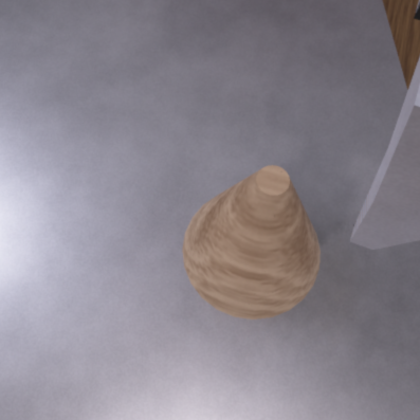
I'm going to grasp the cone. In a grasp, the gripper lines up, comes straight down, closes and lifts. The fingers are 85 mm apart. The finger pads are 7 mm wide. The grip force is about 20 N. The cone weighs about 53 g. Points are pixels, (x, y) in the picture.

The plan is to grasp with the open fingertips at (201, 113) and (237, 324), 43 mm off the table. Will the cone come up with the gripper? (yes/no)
no
